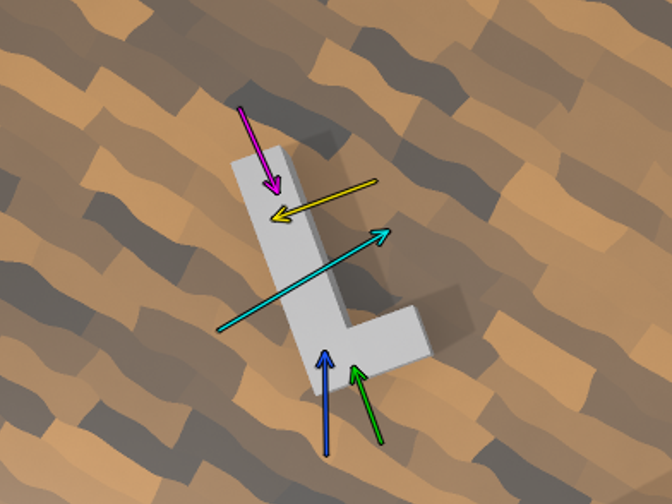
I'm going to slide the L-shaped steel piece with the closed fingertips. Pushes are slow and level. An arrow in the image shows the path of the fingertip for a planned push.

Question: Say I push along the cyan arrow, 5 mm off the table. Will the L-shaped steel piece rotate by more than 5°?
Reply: Yes

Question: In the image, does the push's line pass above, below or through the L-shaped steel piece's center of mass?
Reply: Above it

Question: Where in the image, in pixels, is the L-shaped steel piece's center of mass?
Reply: (322, 288)

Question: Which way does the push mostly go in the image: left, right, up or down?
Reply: right

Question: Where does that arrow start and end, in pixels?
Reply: From (218, 330) to (387, 231)
